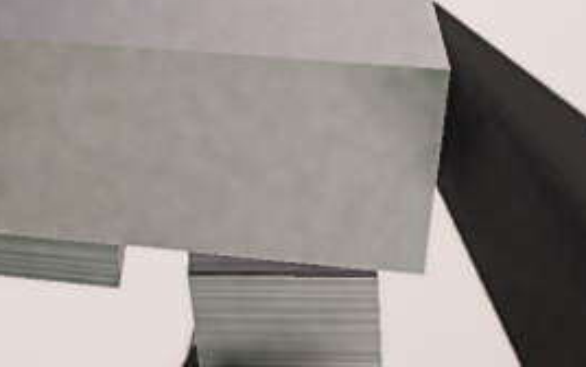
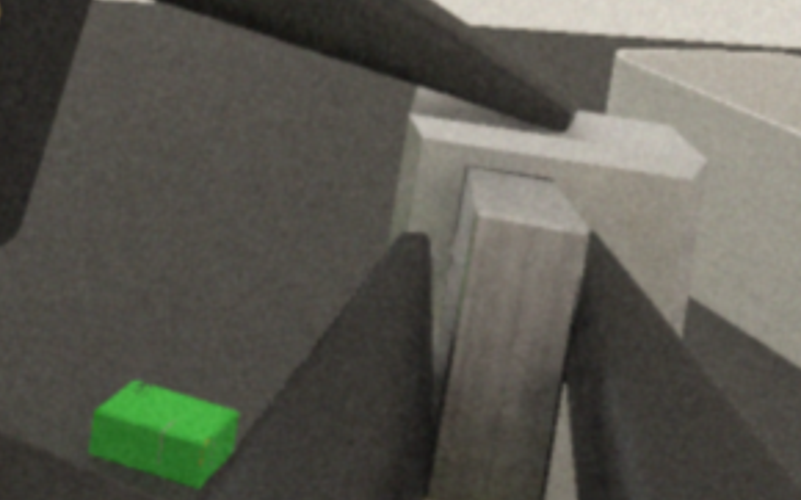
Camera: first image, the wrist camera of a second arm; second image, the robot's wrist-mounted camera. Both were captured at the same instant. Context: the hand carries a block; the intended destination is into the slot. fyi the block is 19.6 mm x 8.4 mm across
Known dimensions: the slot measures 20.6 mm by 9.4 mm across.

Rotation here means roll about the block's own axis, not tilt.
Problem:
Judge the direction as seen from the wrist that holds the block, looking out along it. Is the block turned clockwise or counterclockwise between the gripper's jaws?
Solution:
clockwise

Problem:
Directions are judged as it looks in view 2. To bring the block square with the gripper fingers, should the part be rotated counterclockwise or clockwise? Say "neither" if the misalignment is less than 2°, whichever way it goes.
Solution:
counterclockwise

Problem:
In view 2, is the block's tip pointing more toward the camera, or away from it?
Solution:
away
